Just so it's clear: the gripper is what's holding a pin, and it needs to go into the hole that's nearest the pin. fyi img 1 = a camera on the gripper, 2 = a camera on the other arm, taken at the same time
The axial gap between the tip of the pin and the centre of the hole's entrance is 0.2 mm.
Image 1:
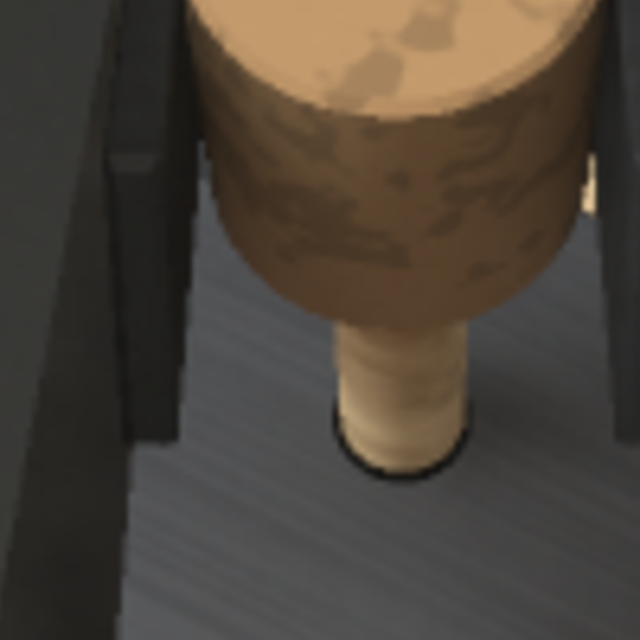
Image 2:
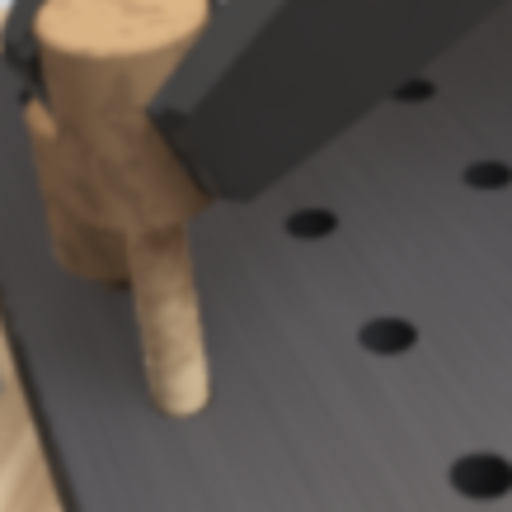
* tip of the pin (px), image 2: [180, 396]
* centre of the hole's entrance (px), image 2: [181, 396]
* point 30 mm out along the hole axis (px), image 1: [401, 176]
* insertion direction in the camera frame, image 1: [0.00, 0.47, 0.88]
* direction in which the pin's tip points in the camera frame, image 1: [0.01, 0.47, 0.88]
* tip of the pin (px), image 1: [402, 413]
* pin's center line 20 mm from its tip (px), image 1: [400, 260]
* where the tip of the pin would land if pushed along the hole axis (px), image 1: [402, 414]
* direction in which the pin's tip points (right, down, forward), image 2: [0.09, 0.79, 0.61]
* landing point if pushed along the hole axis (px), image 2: [180, 397]
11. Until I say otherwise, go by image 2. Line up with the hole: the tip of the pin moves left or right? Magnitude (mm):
0.2 mm right
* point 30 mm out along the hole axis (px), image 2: [150, 193]
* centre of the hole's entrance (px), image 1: [402, 418]
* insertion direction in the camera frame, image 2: [0.09, 0.79, 0.61]
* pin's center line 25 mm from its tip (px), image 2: [154, 230]
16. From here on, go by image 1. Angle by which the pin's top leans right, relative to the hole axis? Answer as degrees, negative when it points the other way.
0
